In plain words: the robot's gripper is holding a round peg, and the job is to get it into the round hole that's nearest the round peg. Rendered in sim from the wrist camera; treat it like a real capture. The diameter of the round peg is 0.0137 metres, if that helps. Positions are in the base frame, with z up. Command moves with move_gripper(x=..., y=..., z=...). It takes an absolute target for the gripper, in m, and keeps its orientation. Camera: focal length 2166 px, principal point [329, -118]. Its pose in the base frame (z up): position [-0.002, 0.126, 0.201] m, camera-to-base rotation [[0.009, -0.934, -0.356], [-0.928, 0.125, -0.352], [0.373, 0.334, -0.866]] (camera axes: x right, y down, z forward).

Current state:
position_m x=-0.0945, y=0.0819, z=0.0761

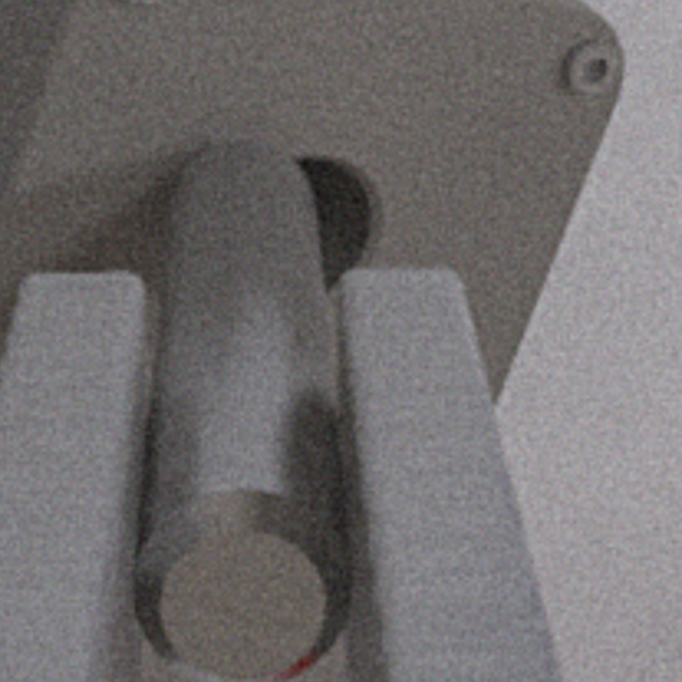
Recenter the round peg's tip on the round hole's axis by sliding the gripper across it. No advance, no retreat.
move_gripper(x=-0.1004, y=0.0755, z=0.0761)
